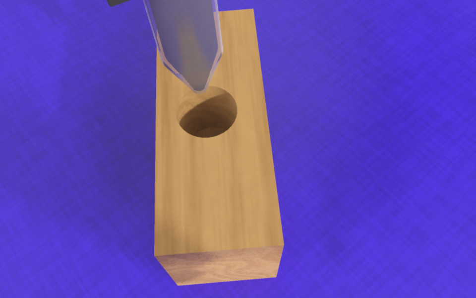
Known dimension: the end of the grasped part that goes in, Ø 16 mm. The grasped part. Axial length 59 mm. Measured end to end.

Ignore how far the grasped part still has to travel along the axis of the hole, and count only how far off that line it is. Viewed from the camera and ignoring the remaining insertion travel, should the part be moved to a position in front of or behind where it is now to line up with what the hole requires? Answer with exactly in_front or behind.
behind
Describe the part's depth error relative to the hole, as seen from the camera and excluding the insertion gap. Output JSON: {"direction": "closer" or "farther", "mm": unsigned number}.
{"direction": "closer", "mm": 1}
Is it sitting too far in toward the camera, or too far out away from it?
Too far in toward the camera
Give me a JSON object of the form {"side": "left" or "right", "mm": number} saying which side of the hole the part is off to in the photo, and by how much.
{"side": "left", "mm": 1}
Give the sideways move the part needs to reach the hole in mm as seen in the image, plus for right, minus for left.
+1 mm
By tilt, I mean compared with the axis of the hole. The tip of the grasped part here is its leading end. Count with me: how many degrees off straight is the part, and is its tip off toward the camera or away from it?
5 degrees, toward the camera.
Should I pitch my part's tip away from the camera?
Yes.
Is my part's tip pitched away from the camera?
No.
